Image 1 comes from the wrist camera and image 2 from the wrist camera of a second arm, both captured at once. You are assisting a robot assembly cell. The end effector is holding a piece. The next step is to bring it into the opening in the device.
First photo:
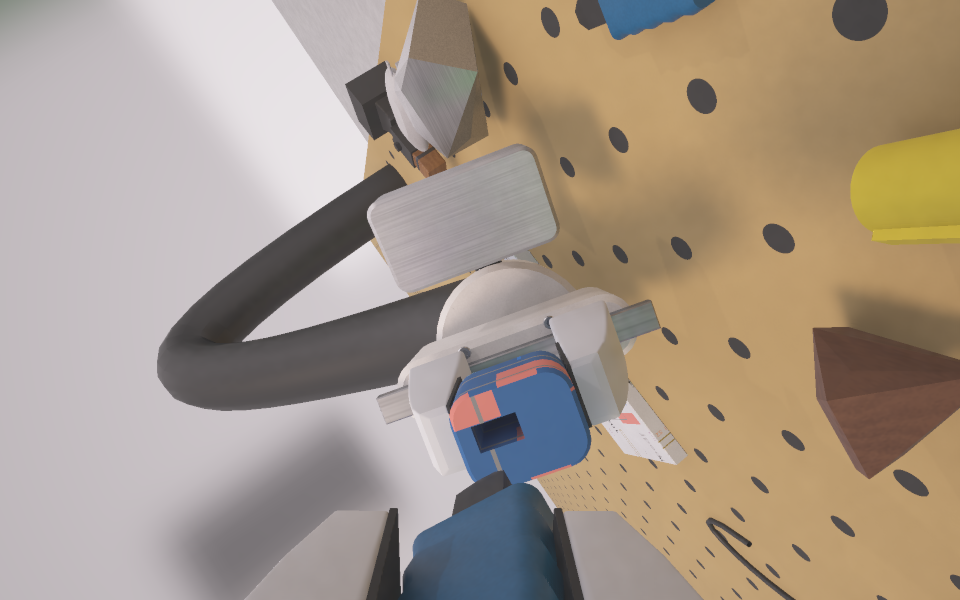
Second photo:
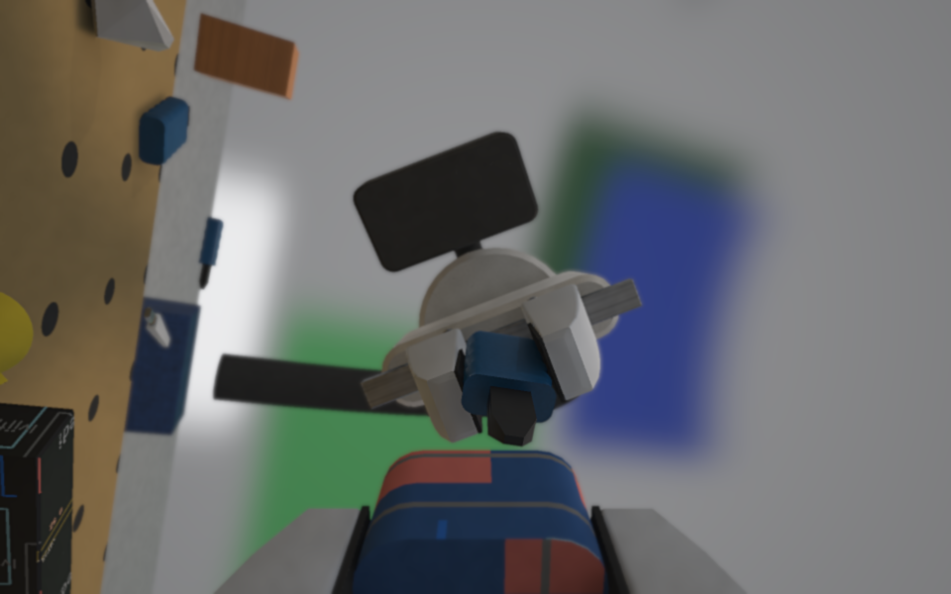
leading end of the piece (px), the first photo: [488, 481]
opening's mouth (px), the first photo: [497, 432]
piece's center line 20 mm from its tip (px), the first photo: [483, 537]
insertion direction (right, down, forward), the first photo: [0.05, -0.10, 0.99]
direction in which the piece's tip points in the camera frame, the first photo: [0.05, -0.10, 0.99]
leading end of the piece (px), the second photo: [513, 440]
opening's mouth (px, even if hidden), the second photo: [512, 509]
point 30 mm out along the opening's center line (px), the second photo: [504, 421]
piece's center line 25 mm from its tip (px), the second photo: [507, 390]
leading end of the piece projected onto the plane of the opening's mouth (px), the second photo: [522, 513]
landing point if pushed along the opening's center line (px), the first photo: [492, 438]
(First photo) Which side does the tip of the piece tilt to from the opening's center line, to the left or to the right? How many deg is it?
0°
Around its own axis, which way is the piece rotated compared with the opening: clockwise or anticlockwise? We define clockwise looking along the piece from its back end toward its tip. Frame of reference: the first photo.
anticlockwise
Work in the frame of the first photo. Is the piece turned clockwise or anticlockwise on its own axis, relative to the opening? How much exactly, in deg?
anticlockwise, 9°
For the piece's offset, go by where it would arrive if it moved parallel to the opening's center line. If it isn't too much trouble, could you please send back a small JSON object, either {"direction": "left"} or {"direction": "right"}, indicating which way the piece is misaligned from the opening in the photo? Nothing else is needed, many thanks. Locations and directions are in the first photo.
{"direction": "left"}
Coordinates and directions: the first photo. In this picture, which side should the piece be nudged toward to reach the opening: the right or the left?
It should be nudged toward the right.
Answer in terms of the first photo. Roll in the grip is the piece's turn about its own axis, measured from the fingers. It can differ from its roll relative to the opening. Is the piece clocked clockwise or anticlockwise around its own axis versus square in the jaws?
anticlockwise
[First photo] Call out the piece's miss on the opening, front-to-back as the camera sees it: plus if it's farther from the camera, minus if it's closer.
+1.5 mm
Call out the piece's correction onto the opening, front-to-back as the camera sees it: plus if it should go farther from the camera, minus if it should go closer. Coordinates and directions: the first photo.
-1.5 mm
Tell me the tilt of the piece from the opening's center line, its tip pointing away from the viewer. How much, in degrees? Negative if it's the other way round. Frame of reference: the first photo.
0
